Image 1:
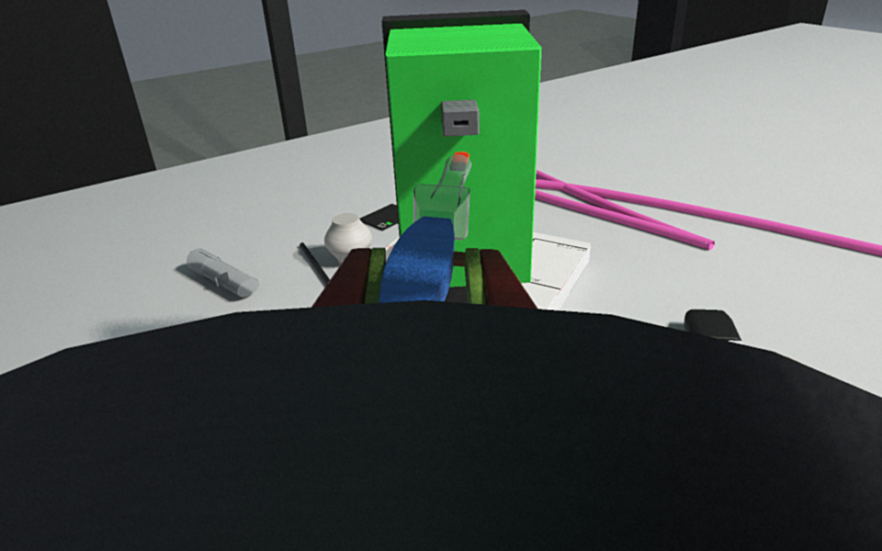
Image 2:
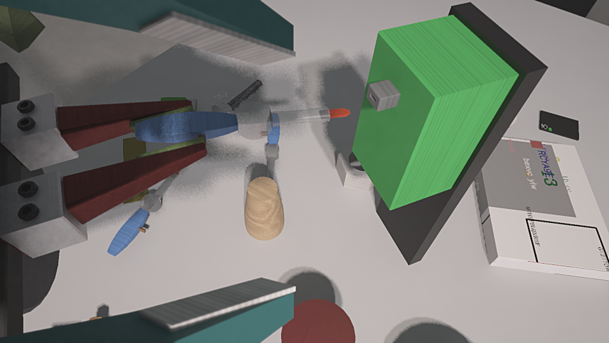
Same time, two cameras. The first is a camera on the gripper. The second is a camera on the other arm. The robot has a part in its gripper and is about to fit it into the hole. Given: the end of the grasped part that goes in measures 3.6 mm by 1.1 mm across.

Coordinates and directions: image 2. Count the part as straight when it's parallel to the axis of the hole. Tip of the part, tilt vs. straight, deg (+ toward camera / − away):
5°

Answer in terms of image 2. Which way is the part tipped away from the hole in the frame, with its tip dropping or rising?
dropping

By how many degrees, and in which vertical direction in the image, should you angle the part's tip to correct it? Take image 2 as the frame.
9° up

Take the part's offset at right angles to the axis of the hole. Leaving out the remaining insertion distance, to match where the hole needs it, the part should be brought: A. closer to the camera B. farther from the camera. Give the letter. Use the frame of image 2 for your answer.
A

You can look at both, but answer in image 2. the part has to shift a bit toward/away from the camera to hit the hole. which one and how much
toward, 3.5 mm
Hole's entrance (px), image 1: [460, 123]
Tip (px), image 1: [462, 152]
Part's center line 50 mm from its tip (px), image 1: [430, 240]
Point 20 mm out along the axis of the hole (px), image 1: [466, 150]
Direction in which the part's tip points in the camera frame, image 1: [0.14, -0.48, 0.87]
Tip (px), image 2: [349, 111]
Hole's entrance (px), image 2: [372, 98]
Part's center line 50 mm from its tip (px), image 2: [217, 124]
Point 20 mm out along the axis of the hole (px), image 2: [325, 110]
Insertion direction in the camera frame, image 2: [0.92, -0.28, 0.27]
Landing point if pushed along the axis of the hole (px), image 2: [370, 106]
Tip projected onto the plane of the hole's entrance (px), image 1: [460, 140]
